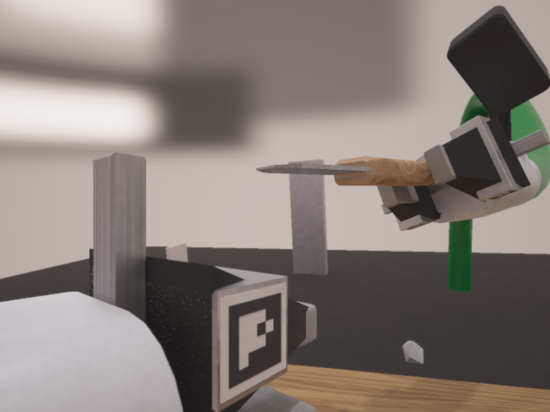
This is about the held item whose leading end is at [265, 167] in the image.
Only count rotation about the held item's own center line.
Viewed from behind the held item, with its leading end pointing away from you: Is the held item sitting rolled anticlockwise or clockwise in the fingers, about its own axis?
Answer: Anticlockwise
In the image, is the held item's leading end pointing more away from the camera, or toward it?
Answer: Toward
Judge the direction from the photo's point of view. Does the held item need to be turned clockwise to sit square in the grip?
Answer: No
